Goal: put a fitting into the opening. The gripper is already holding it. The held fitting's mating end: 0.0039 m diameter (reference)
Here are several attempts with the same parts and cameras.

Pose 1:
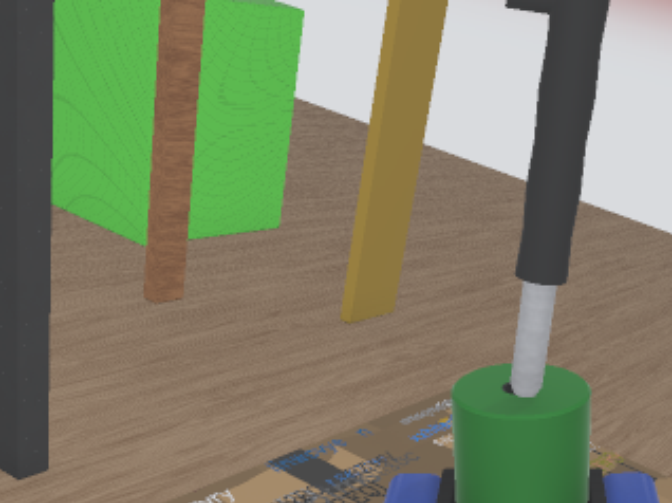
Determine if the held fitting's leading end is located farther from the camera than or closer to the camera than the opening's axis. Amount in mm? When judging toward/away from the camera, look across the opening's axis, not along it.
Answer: closer, 3.6 mm
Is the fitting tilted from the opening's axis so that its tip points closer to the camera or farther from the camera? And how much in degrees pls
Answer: closer, 1°
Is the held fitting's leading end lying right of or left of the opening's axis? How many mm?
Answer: right, 0.5 mm
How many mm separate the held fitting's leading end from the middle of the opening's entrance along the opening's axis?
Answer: 0.8 mm

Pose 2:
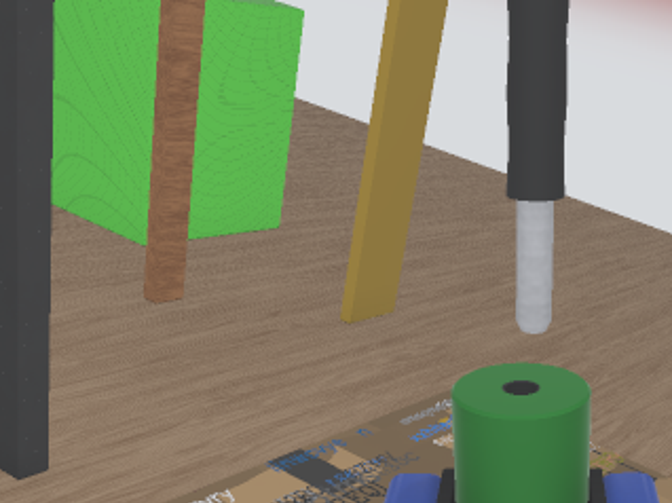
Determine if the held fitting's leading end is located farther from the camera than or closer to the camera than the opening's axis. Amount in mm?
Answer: closer, 10.6 mm
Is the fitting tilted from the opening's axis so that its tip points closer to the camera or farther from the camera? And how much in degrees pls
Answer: closer, 2°
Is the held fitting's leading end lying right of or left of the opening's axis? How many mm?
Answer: right, 1.5 mm
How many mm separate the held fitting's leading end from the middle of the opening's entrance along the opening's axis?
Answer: 11.3 mm

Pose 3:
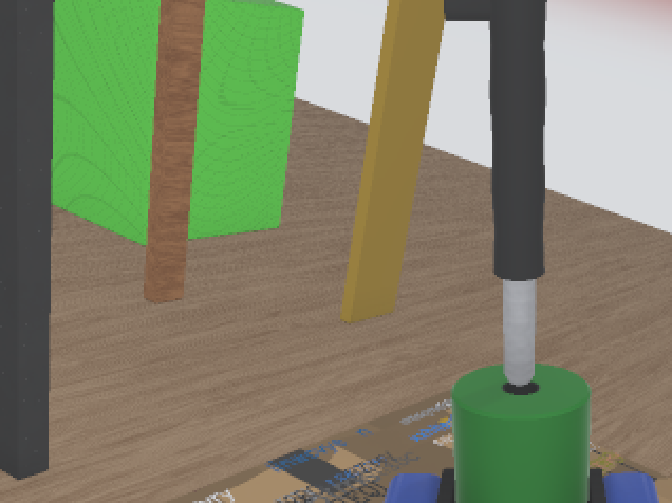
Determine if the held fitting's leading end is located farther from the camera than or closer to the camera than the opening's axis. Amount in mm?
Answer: farther, 1.7 mm
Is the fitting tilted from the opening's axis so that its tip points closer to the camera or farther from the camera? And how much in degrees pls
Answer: farther, 5°
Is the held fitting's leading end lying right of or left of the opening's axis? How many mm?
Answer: left, 0.2 mm
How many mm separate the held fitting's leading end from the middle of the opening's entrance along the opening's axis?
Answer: 0.3 mm

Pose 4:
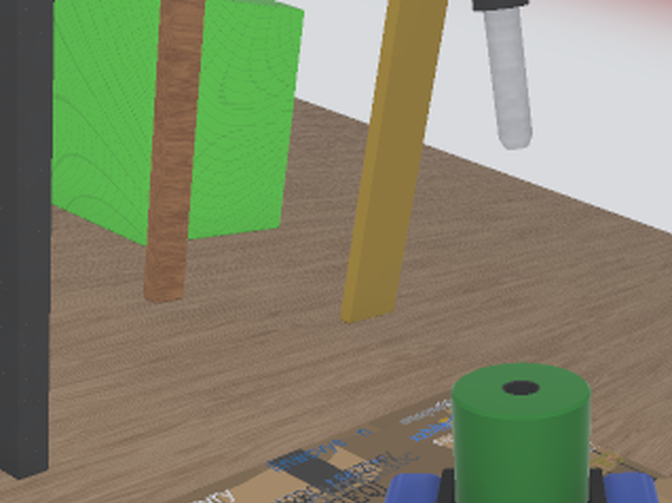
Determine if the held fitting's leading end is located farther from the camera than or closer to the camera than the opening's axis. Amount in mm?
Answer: farther, 2.7 mm
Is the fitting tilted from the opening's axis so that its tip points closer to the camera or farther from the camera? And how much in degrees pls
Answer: farther, 1°
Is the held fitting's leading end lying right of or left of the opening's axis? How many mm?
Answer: left, 0.2 mm
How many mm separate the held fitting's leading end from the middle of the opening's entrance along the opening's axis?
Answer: 28.2 mm

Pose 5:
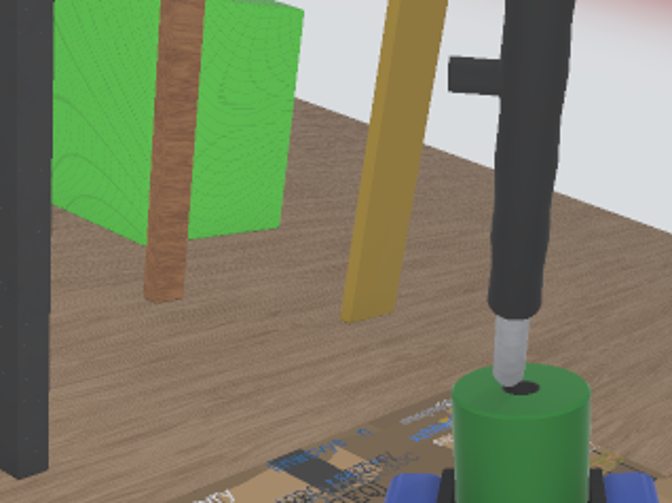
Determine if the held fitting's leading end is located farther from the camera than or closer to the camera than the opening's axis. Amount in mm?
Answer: closer, 0.1 mm
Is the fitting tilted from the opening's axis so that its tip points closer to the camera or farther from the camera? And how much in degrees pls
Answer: farther, 30°
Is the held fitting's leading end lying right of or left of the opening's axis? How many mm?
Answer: left, 1.6 mm
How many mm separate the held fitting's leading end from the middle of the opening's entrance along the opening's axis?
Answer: 1.4 mm

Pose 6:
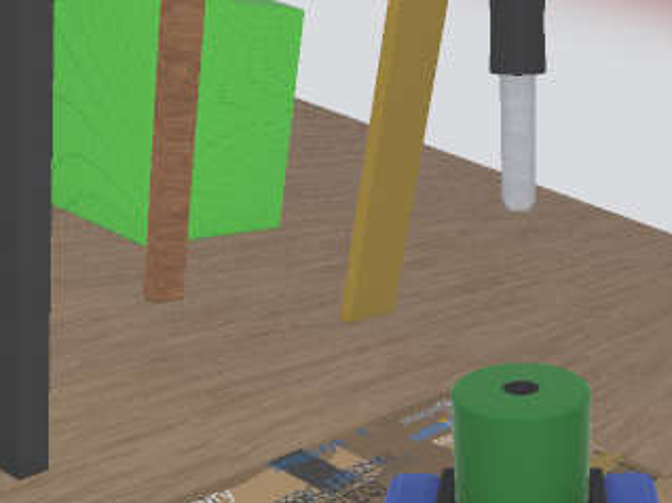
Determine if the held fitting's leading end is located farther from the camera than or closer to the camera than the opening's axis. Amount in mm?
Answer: 0.0 mm
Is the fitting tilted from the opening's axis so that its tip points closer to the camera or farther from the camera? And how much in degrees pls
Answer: 0°
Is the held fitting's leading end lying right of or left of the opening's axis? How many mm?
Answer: 0.0 mm
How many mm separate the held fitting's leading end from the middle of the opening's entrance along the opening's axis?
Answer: 22.1 mm

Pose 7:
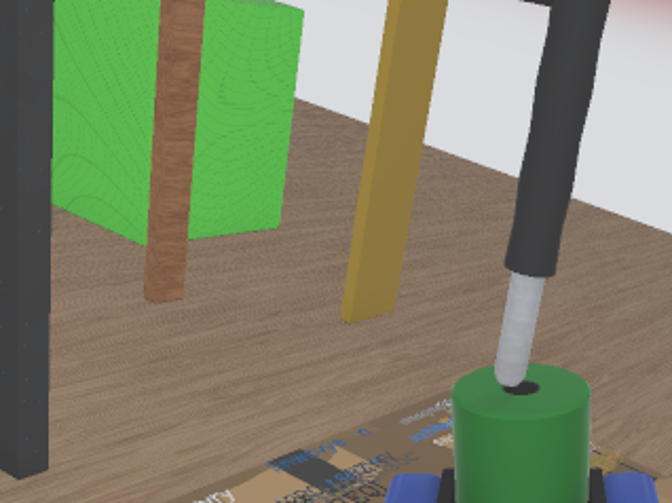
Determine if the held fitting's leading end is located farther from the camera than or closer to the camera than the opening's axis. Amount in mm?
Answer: closer, 2.0 mm
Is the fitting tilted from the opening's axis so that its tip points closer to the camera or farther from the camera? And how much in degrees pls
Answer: farther, 2°
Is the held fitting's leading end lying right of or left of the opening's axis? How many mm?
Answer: left, 1.6 mm
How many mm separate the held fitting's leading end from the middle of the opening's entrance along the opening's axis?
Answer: 1.7 mm

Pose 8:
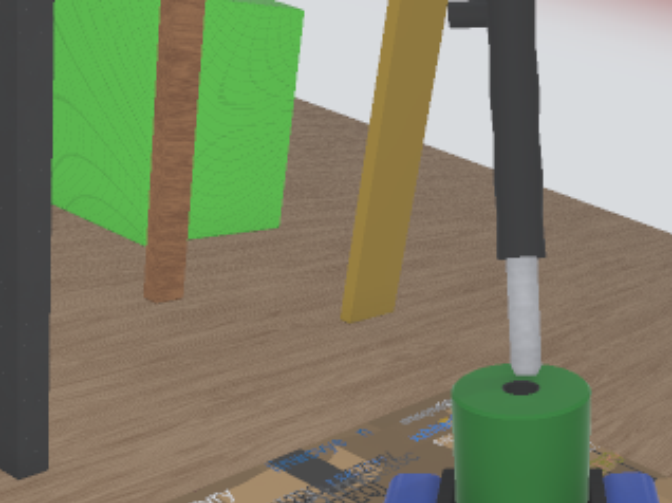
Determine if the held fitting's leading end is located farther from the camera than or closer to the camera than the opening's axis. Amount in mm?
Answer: farther, 2.7 mm
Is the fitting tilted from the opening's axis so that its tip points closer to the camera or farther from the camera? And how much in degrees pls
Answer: closer, 19°
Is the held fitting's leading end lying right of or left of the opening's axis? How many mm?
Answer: right, 0.7 mm
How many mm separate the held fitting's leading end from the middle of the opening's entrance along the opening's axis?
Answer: 0.6 mm
